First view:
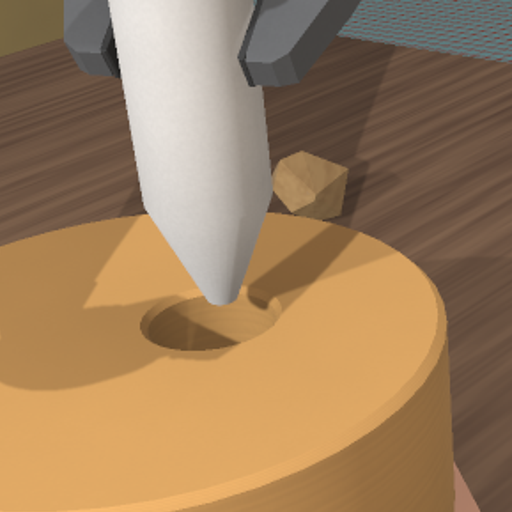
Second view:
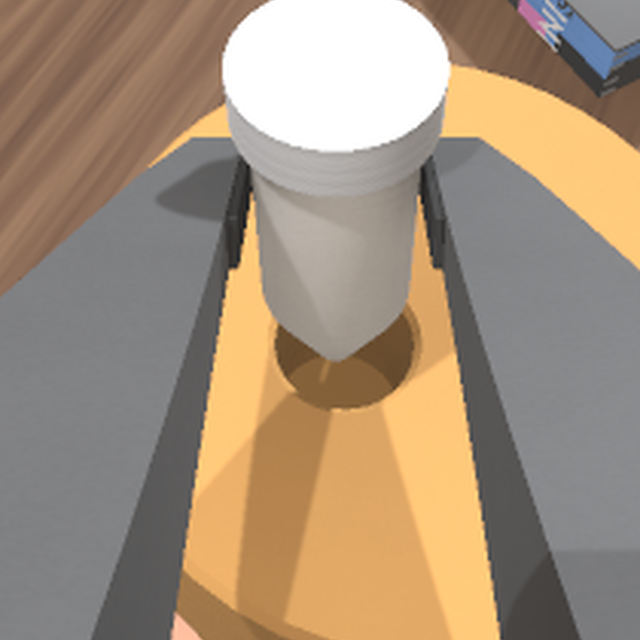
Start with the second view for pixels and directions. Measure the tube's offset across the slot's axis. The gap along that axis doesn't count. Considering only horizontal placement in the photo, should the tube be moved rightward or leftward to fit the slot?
It should be moved rightward.

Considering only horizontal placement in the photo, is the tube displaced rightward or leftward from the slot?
It's displaced leftward.

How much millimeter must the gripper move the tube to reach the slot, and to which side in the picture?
2 mm to the right

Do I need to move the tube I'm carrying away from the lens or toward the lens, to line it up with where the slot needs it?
I need to move it away from the lens.

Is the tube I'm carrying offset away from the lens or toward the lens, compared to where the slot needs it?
It's offset toward the lens.

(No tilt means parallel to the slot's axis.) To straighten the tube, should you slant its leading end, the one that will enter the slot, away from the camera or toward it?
away

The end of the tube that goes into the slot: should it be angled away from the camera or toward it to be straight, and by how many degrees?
Away from the camera, 2.3°

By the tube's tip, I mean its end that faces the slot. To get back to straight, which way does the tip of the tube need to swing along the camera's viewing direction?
Away from the camera

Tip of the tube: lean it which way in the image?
Left
